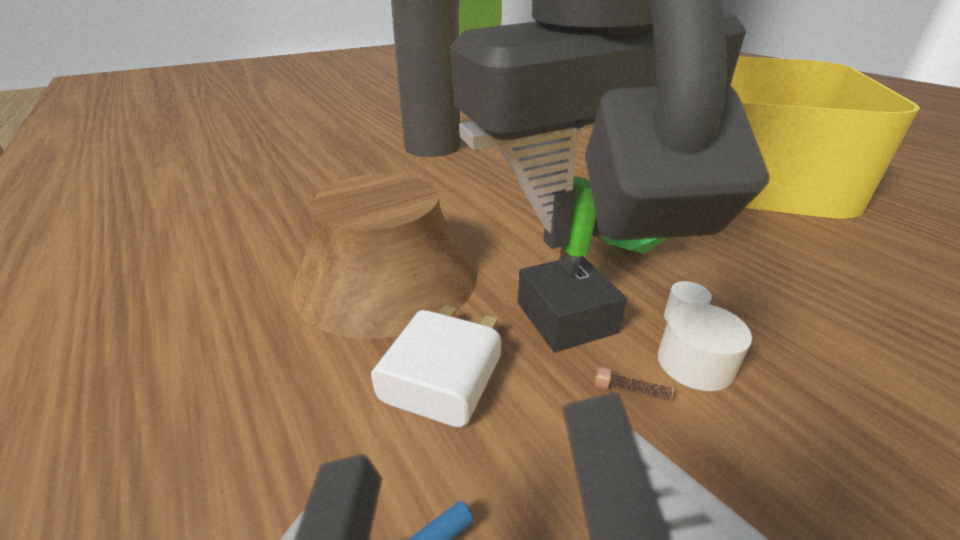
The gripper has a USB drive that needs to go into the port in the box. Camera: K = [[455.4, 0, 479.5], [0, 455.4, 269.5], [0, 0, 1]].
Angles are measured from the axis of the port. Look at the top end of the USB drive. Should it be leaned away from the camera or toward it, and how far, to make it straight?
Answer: Toward the camera, 5 degrees

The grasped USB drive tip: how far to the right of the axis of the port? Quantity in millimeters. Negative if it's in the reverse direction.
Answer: -5.0

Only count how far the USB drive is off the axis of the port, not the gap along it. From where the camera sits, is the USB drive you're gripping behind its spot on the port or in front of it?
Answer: In front

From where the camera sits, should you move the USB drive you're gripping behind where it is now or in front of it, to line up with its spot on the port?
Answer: Behind

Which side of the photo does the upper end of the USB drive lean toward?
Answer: The right.
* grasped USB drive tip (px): x=567, y=269
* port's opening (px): x=577, y=270
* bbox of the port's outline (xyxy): [566, 262, 588, 278]
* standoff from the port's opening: 2.0 mm
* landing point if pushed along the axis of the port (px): x=567, y=272
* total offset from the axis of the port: 5.7 mm
